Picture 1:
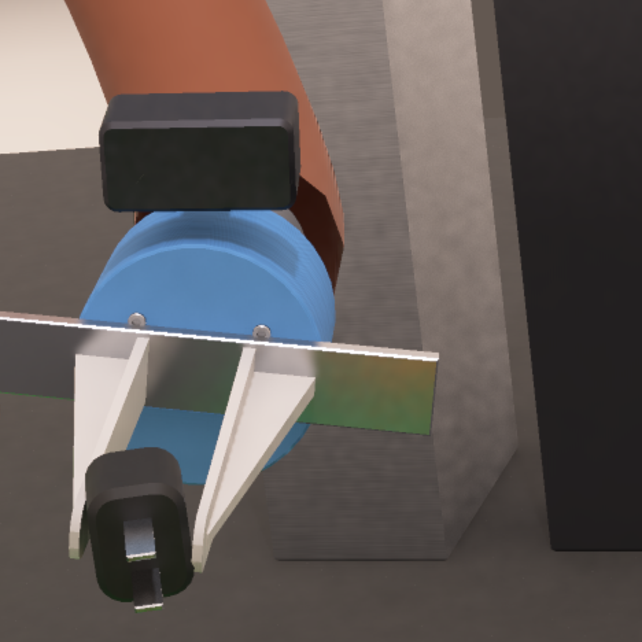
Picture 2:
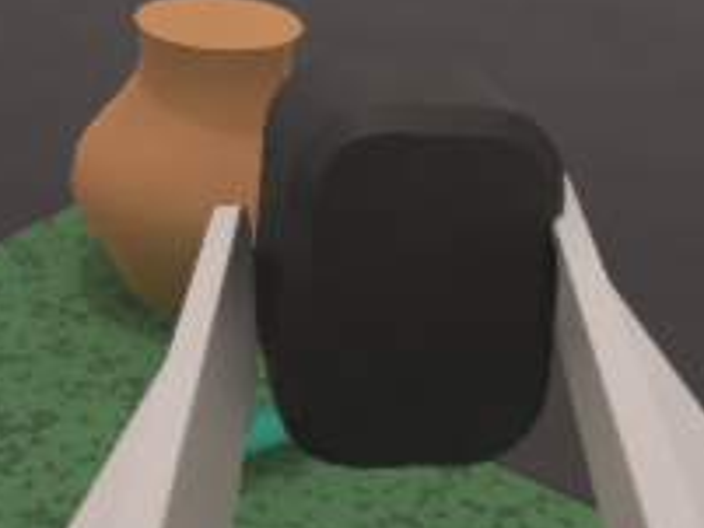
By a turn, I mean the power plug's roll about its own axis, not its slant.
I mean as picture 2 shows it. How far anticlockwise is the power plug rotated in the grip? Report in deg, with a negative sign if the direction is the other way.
-10.2

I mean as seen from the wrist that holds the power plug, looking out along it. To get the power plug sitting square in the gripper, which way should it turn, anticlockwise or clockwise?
anticlockwise

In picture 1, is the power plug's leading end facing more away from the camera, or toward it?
toward
